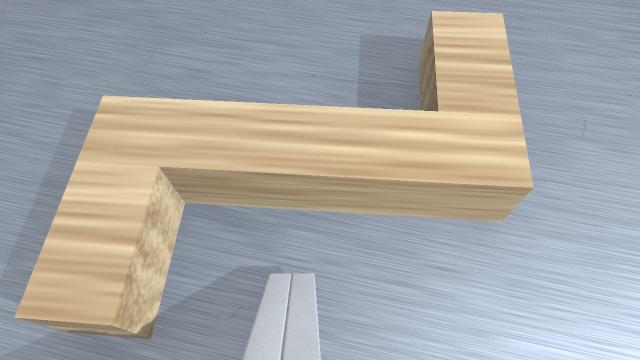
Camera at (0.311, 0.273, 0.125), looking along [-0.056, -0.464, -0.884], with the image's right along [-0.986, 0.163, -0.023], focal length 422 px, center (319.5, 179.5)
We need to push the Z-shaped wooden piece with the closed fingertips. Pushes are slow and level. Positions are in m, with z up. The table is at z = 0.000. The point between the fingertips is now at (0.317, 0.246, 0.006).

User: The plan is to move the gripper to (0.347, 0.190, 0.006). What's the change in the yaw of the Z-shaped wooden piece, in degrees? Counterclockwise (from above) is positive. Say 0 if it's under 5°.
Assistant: -16
